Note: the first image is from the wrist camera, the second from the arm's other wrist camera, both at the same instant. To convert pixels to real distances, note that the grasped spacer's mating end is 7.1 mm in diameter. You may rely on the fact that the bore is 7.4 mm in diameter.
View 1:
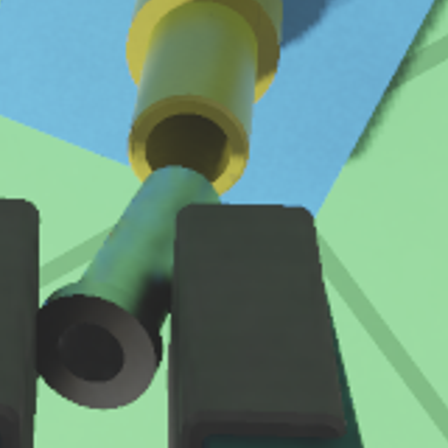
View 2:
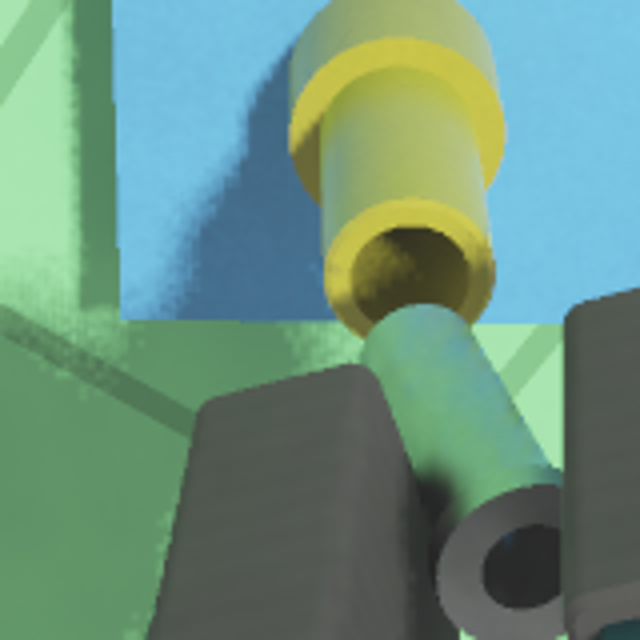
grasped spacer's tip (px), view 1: (179, 206)
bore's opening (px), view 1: (187, 151)
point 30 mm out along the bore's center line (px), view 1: (158, 345)
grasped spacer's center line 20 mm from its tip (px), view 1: (105, 328)
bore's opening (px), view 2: (410, 279)
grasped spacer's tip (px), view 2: (417, 360)
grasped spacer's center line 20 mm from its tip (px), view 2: (511, 533)
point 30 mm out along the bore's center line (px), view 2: (434, 554)
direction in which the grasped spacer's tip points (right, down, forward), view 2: [-0.22, -0.50, 0.84]
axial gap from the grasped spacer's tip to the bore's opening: 9.7 mm
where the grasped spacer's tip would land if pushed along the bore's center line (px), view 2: (410, 281)
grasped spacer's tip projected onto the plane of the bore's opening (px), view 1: (187, 150)
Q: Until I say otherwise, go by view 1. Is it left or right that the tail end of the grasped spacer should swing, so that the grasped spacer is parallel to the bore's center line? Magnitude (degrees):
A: right, 12 deg
